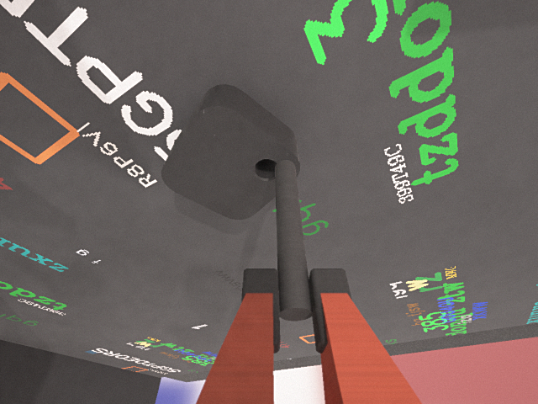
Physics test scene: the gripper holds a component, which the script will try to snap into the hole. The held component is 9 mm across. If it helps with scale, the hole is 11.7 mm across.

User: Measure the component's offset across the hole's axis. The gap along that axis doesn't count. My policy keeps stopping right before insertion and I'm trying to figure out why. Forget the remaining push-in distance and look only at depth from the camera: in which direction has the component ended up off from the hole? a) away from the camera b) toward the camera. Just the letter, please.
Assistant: b

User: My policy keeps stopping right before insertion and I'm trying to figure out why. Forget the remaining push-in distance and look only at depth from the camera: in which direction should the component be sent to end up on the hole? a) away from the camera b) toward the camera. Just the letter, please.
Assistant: a

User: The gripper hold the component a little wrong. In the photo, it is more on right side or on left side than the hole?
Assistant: Right side
